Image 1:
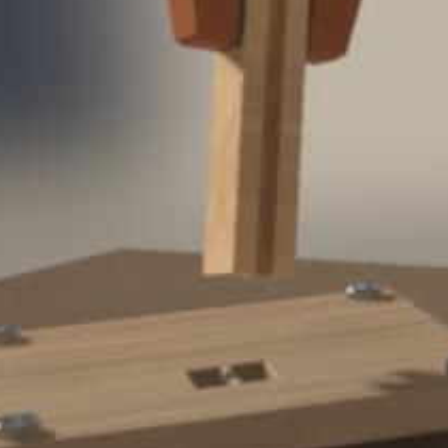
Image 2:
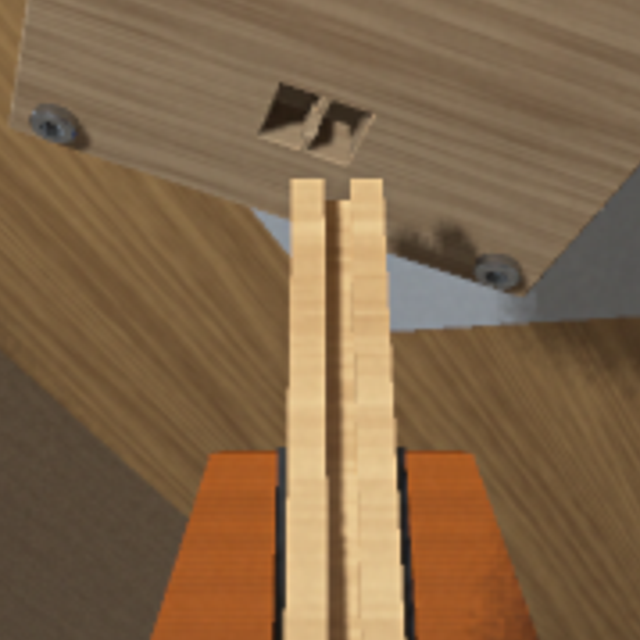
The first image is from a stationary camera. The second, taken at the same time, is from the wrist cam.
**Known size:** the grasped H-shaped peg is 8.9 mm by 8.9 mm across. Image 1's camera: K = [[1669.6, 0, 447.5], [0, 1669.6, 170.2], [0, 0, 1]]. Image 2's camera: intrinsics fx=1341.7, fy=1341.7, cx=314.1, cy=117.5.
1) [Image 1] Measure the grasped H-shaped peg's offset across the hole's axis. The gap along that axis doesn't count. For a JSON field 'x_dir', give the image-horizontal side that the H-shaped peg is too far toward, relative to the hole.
right
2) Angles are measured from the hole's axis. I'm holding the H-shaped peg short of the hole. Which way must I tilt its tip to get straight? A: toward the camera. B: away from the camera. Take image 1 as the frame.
B
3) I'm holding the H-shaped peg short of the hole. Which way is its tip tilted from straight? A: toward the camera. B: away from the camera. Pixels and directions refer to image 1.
A
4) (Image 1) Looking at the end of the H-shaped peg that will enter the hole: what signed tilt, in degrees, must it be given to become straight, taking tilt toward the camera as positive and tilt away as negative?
-12.0°
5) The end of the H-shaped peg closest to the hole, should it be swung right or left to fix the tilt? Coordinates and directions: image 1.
It should be swung right.
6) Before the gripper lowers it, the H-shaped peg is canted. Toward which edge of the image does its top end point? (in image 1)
Right
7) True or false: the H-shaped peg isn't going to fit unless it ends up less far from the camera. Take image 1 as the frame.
True
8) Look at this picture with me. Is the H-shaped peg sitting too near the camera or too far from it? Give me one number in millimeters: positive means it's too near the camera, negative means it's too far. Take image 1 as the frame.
-4.6 mm
